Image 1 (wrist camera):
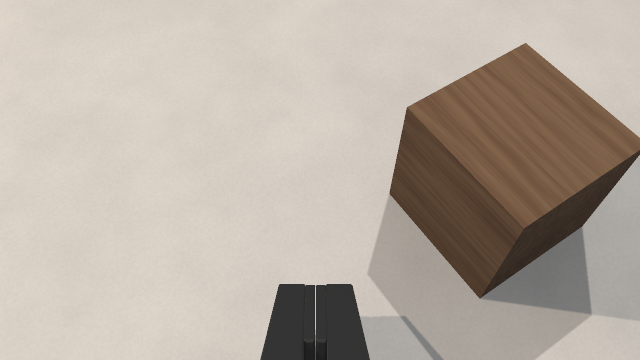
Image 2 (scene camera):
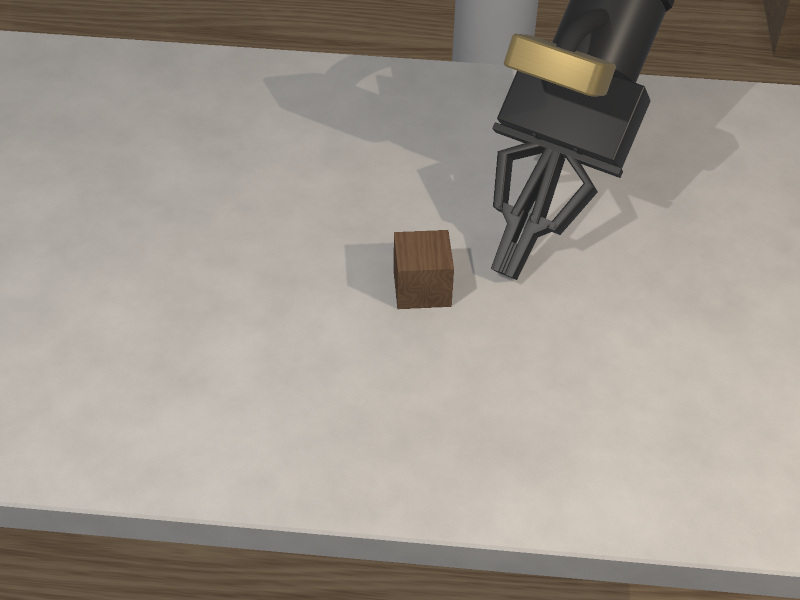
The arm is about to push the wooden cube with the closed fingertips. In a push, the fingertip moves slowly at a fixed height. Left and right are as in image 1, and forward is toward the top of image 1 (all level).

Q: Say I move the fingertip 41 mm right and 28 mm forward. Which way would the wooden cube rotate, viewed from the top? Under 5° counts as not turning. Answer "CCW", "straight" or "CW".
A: straight

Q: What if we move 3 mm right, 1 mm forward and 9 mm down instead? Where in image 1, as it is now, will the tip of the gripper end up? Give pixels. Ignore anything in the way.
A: (328, 321)
